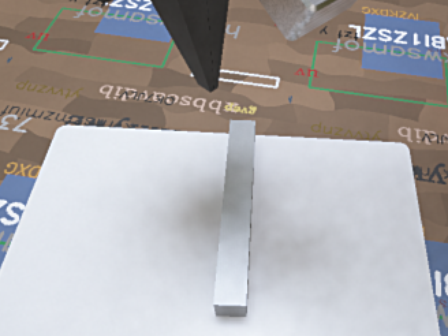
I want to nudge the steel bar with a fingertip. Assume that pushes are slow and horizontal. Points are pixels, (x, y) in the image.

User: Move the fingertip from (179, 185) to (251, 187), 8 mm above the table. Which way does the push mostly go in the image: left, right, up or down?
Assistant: right

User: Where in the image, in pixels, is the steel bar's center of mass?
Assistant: (237, 208)

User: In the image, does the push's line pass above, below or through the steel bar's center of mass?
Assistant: Above it

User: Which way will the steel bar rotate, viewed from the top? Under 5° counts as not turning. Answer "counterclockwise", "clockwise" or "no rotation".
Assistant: clockwise
